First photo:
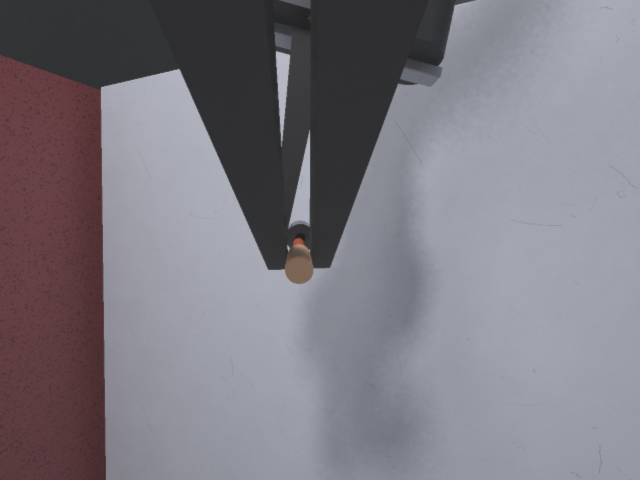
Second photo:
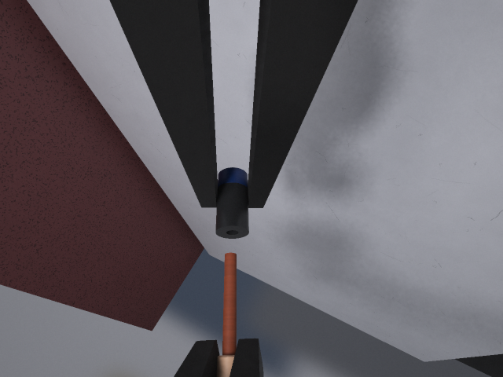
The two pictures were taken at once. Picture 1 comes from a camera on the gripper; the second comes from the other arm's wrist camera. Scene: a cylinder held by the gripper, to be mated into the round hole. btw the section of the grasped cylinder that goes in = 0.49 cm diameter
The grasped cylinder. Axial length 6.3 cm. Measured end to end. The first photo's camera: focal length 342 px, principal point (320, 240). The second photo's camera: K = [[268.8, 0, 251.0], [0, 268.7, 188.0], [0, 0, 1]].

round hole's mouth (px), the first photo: (300, 238)
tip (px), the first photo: (298, 243)
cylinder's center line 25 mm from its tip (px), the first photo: (298, 251)
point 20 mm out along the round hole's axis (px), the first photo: (300, 243)
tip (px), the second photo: (230, 254)
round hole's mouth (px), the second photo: (232, 232)
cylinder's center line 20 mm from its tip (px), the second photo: (229, 306)
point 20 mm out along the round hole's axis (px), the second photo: (231, 280)
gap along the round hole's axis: 9.0 mm
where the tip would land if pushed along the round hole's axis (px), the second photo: (230, 234)
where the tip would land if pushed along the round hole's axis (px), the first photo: (298, 241)
